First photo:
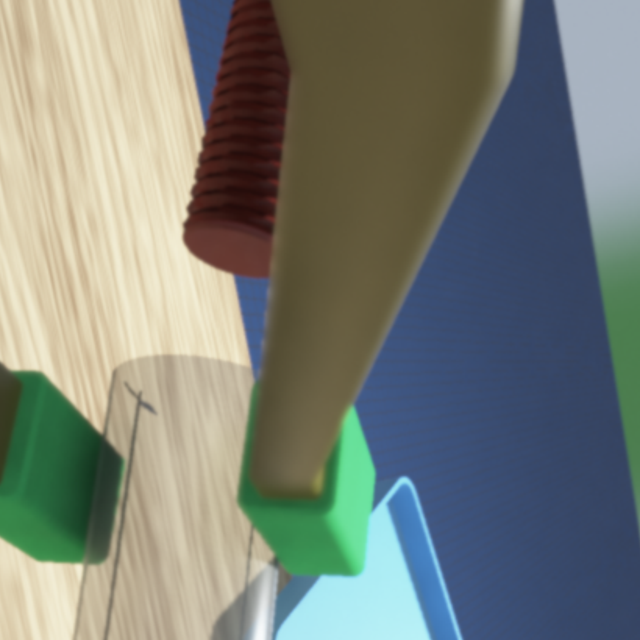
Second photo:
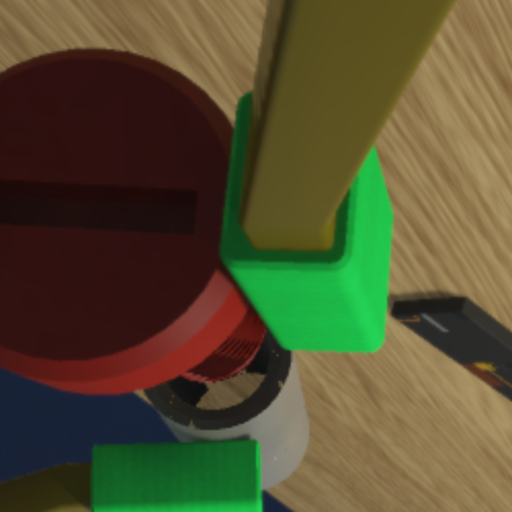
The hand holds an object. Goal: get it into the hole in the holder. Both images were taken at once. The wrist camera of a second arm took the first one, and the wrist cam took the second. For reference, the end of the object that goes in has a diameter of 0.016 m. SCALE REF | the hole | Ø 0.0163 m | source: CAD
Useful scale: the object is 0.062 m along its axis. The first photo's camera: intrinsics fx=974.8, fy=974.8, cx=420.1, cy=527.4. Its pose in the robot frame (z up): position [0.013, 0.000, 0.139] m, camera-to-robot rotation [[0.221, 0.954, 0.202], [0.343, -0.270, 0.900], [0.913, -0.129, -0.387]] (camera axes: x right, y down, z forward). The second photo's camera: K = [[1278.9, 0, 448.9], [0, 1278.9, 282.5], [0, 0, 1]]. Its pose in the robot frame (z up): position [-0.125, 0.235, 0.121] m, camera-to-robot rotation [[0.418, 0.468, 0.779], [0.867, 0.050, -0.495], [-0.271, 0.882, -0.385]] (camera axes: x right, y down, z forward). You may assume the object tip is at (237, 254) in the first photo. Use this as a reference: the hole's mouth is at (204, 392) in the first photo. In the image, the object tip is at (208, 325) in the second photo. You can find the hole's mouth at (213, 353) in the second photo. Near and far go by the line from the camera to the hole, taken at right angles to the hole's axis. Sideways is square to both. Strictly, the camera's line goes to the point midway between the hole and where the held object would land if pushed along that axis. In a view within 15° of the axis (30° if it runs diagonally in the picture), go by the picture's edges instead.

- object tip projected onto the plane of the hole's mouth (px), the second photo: (225, 364)

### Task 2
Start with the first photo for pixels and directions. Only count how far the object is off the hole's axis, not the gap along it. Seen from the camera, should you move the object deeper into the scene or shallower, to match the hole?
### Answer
Shallower

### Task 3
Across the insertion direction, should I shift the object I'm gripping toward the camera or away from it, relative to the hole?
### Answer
I should shift it toward the camera.

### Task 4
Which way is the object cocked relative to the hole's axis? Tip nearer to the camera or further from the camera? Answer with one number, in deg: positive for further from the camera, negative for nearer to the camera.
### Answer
6

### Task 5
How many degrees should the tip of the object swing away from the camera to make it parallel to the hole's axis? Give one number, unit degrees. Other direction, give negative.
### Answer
-6
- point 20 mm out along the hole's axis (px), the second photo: (196, 316)
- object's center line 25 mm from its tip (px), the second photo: (169, 289)
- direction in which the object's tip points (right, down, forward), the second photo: [0.00, 0.20, 0.98]

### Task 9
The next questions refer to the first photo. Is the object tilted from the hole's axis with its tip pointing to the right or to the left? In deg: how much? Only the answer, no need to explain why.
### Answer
5 deg left

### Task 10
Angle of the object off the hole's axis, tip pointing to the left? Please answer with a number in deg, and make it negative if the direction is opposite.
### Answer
5
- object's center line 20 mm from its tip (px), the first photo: (264, 124)
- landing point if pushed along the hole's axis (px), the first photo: (220, 397)
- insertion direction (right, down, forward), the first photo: [-0.06, 0.97, -0.25]
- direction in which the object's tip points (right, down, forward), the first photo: [-0.16, 0.97, -0.18]

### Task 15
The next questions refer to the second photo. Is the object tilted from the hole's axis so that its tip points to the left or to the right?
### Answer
right
